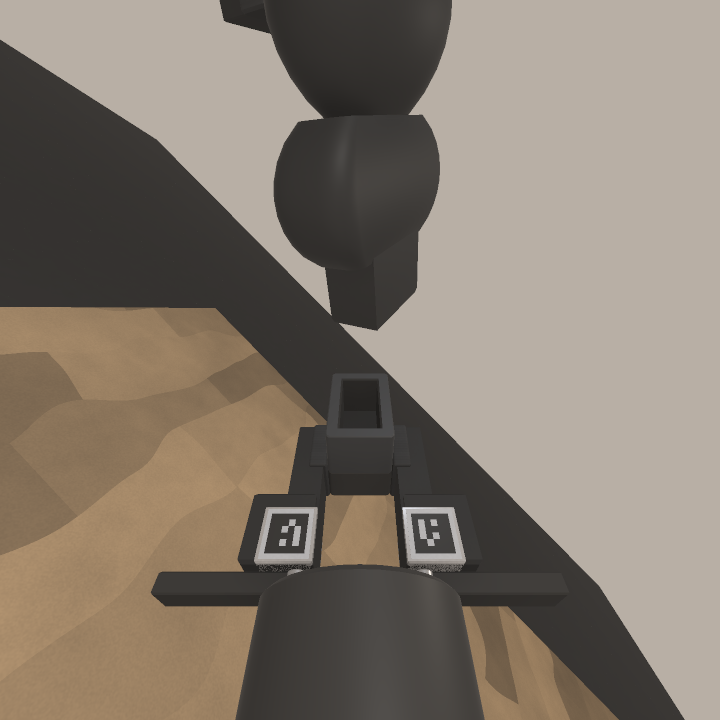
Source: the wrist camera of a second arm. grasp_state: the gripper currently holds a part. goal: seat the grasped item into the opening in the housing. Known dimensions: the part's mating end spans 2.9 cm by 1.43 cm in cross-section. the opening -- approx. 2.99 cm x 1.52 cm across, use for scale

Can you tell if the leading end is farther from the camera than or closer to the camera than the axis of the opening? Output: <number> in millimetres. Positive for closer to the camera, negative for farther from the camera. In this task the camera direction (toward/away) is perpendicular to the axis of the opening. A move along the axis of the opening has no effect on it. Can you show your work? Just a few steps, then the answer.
Leading end at x=377, y=306, opening at x=360, y=400
Gap along the axis ≈ 45.7 mm
Pushed straight in, it lands at x=374, y=417
Its miss has a component of 16.5 px closer to the camera
Scale that way ≈ 1.68 px/mm
Offset = 16.5 / 1.68 = 9.8 mm
=> +9.8
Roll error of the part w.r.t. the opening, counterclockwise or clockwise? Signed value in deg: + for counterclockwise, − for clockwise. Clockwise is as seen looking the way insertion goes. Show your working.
Across its leading end, its midline runs from x=358, y=302 to x=398, y=309
Matched to the opening, that would run from x=355, y=307 to x=399, y=304
So it's rolled about 29° clockwise
=> -29
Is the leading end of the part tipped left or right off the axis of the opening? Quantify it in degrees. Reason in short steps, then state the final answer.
Leading end at x=377, y=306
50 mm back along its center line: x=367, y=99
If it were straight, that would be at x=384, y=99
The difference has a component of 16.4 px left
At about 4.49 px/mm, that's 16.4 / 4.49 = 3.7 mm
Its rear end leans asin(3.7 / 50) = 4° that way, so its leading end points right
=> 4 degrees right
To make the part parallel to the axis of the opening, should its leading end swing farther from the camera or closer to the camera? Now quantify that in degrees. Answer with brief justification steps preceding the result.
If it were straight, the part would be seen about 67° from end-on
It's seen about 65° from end-on
Its rear end leans 67 - 65 = 2° closer to the camera, so its leading end points farther from the camera
=> 2 degrees closer
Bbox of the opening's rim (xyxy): [339, 379, 380, 426]
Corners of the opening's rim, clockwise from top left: x=342, y=379, x=377, y=379, x=380, y=426, x=339, y=426
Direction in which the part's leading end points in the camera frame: [0.07, 0.82, 0.56]
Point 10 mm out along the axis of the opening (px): x=360, y=380
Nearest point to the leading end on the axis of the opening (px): x=360, y=294
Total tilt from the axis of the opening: 5 degrees
